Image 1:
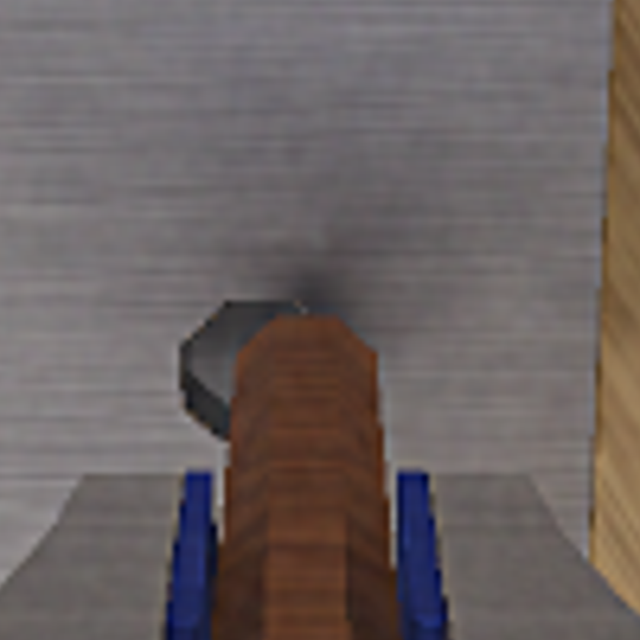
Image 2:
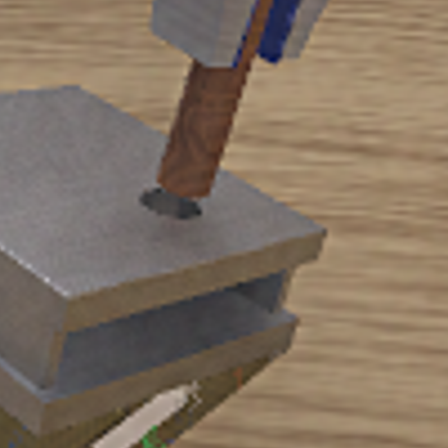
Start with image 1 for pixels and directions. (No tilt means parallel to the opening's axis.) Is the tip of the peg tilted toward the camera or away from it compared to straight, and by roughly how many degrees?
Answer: Toward the camera, 3°

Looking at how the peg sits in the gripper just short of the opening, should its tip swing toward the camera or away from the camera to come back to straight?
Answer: Its tip should swing 3° away from the camera.

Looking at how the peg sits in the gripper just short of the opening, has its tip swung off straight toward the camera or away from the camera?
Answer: Its tip has swung 3° toward the camera.

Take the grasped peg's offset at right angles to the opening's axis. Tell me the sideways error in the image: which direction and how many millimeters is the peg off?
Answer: Right, 3 mm

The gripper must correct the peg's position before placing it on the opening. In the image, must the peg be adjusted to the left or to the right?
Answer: To the left

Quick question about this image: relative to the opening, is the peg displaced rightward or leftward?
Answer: It's displaced rightward.

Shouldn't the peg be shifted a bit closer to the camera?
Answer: No
